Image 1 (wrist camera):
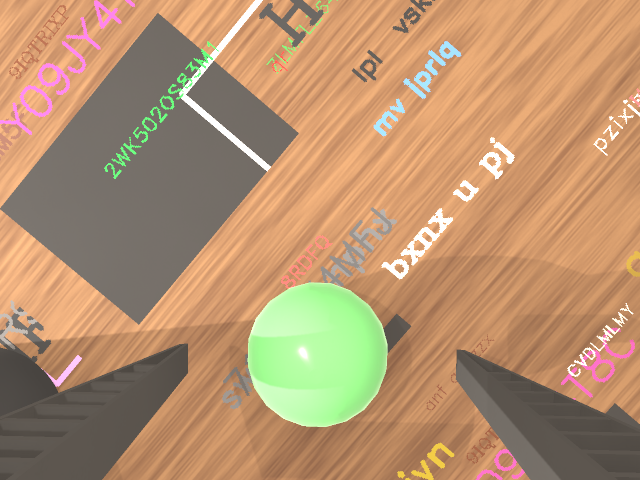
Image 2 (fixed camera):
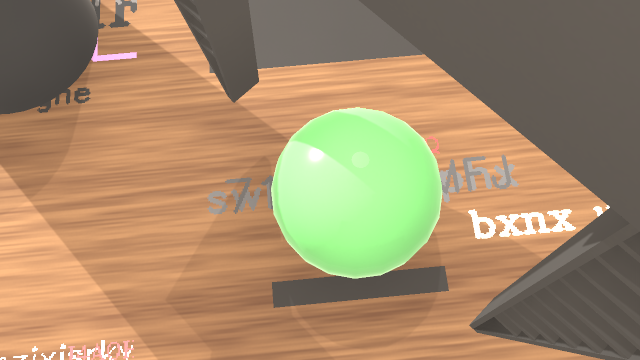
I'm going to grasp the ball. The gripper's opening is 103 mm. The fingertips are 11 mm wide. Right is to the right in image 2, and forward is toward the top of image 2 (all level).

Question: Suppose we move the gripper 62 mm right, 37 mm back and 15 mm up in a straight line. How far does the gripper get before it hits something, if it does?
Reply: About 27 mm
